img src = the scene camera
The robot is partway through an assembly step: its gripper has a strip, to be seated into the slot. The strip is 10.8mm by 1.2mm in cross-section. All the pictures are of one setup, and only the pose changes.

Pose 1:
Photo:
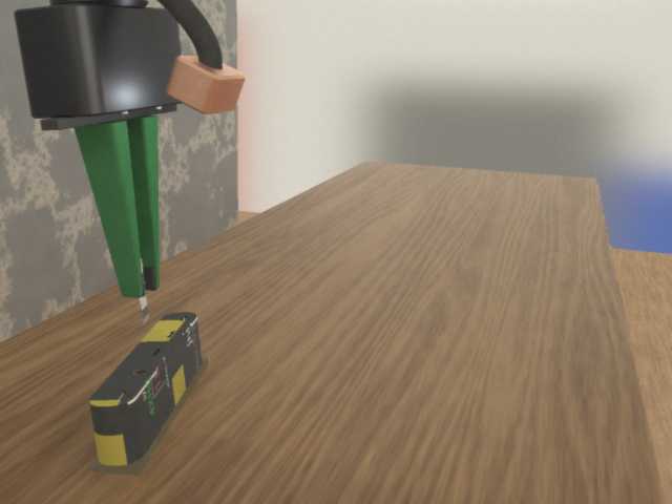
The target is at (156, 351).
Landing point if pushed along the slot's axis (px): (150, 352)

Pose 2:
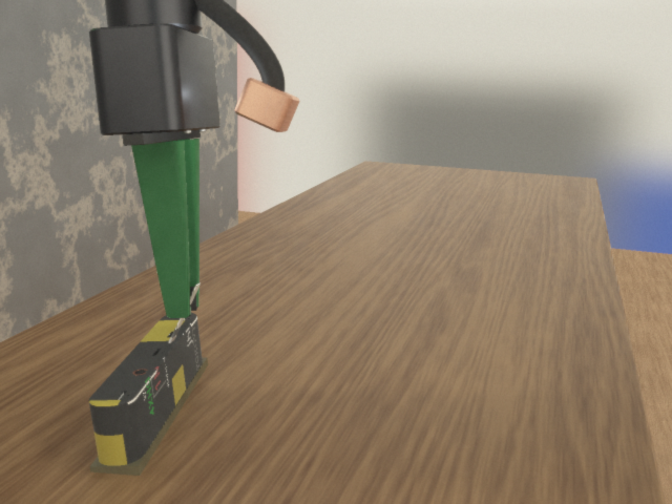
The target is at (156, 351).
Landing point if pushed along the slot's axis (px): (173, 353)

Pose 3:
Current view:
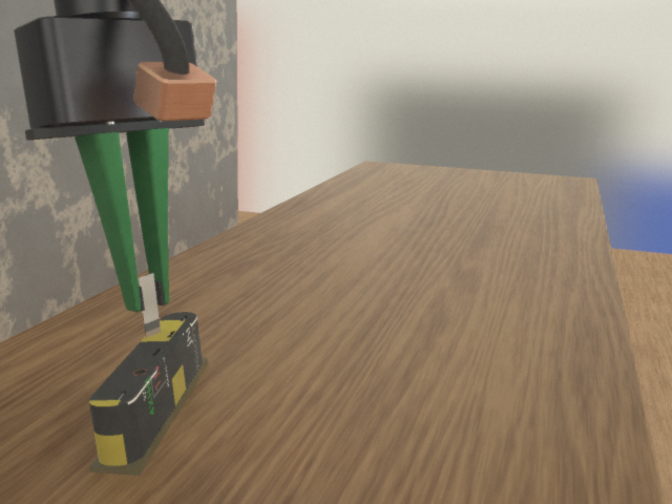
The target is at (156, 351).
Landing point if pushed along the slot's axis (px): (156, 354)

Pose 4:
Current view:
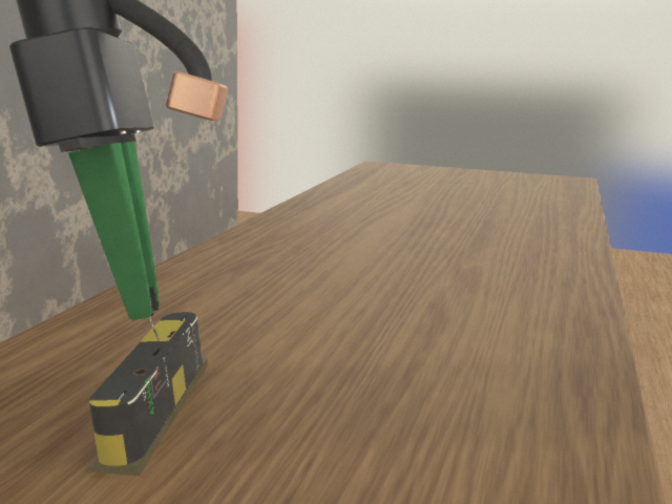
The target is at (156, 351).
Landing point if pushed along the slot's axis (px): (158, 346)

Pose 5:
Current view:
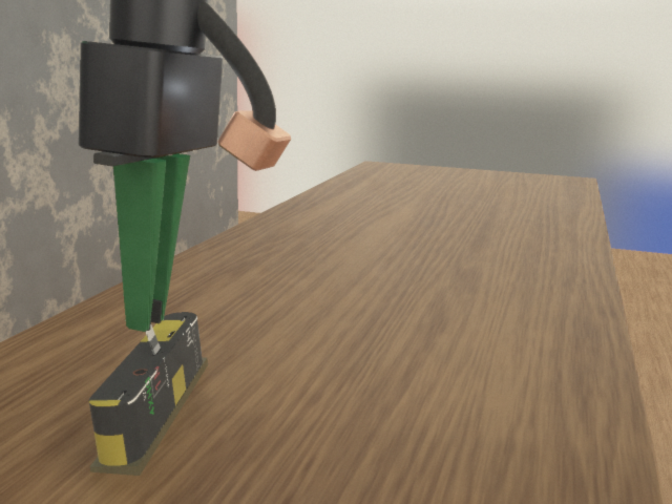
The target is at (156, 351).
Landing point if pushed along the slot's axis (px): (157, 352)

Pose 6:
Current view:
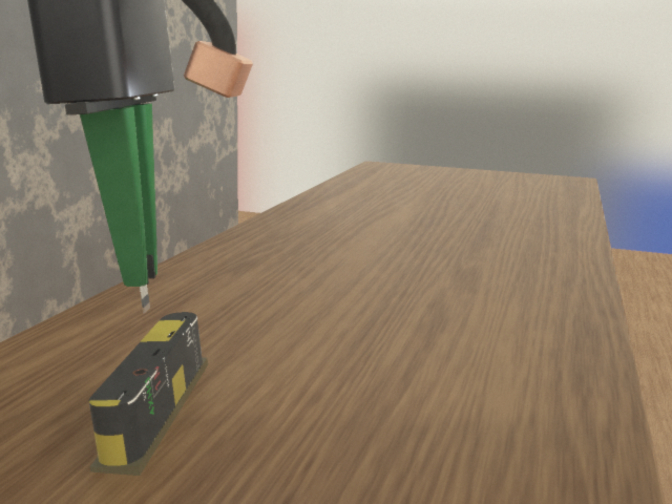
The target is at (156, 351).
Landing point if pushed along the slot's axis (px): (152, 351)

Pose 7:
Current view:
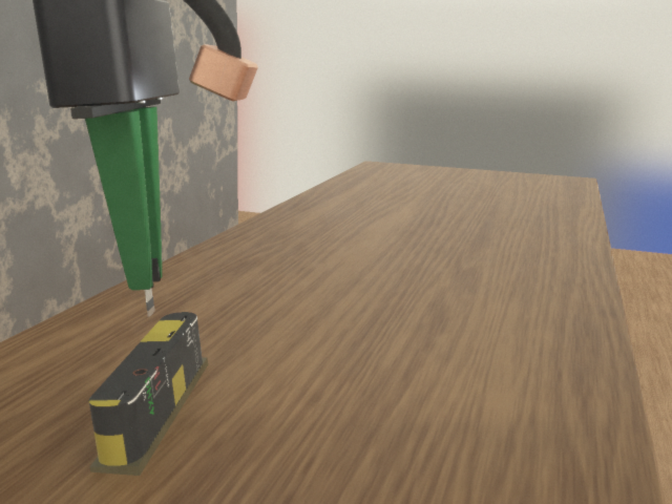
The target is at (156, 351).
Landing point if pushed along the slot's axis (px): (156, 351)
